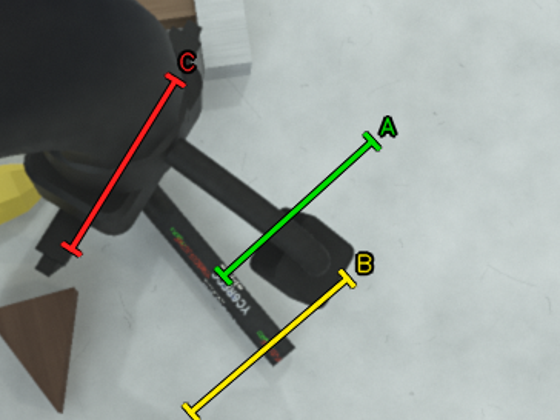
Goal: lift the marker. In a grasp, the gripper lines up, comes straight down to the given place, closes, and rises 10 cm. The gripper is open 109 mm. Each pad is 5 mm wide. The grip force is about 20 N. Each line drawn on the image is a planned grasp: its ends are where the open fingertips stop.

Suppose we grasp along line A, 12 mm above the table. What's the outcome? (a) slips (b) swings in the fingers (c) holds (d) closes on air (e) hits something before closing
e
